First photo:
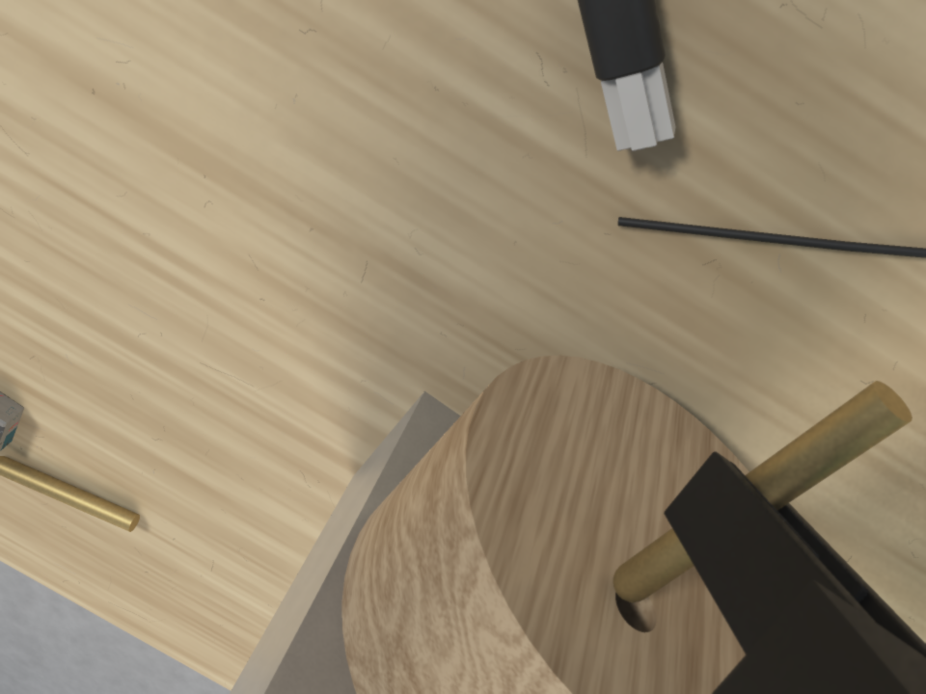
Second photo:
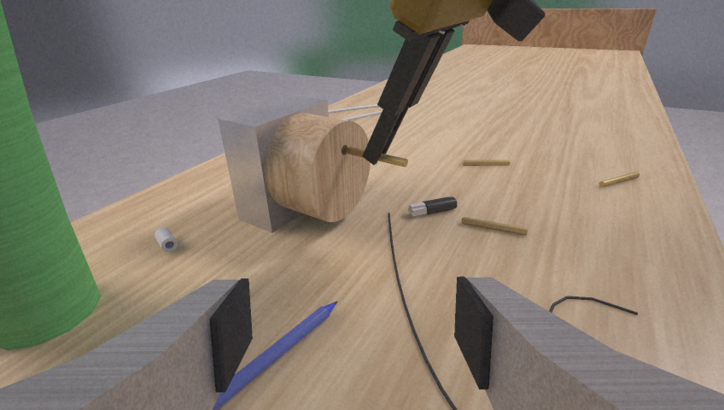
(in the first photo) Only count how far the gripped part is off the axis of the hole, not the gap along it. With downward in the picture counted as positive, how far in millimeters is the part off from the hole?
-3.8 mm

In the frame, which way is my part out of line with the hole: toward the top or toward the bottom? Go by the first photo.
top

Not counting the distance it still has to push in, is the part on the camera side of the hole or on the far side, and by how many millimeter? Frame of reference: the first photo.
On the camera side, 1.2 mm.
